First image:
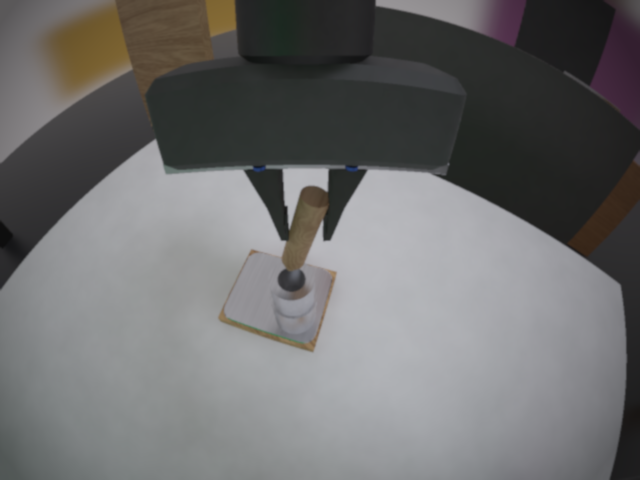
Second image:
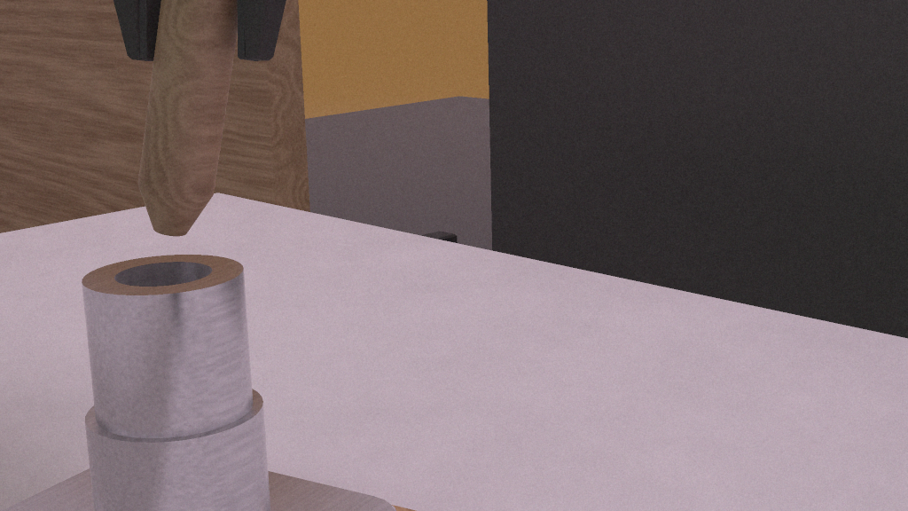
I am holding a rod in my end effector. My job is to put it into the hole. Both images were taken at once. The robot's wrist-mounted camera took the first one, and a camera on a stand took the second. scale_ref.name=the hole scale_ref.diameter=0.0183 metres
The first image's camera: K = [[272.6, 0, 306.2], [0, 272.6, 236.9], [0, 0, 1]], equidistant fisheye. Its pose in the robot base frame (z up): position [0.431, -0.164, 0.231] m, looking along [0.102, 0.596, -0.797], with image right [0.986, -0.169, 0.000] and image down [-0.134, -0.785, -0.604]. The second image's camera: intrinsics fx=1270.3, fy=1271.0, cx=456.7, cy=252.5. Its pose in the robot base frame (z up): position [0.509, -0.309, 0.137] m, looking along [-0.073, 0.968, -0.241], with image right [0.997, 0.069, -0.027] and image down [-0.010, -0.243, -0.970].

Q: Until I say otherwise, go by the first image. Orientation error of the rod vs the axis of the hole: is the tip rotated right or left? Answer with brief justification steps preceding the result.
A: Tip at (290, 266)
50 mm back along its center line: (309, 214)
If it were straight, that would be at (285, 212)
The difference has a component of 23.2 px right
At about 2.07 px/mm, that's 23.2 / 2.07 = 11.2 mm
Its top leans asin(11.2 / 50) = 13° that way, so its tip points left
Answer: left
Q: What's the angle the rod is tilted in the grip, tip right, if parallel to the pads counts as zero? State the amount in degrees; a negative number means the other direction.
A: -13
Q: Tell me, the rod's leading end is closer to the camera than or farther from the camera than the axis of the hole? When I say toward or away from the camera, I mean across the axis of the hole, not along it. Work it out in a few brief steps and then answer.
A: The first image: tip at (290, 266), hole at (291, 279)
The second image: tip at (170, 230), hole at (163, 273)
Let g be the gap along the axis, d the offset away from the first image's camera, and s the offset to the right in the first image
s ≈ 0.1 mm
In the first image it looks 7.9 mm out along the axis: 0.48 g + 0.88 d = 7.9
In the second image it looks 8.1 mm out along the axis: 0.97 g + 0.23 d - 0.09 s = 8.1
Solving: g = 7.2 mm, d = 5.1 mm
Answer: farther
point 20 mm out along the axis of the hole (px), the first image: (289, 262)
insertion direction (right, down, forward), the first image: [0.00, 0.60, 0.80]
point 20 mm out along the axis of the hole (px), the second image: (154, 170)
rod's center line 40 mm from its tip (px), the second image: (198, 25)
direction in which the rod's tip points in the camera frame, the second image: [-0.19, 0.94, 0.28]
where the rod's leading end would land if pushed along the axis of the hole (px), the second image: (173, 267)
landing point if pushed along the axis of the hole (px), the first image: (291, 272)
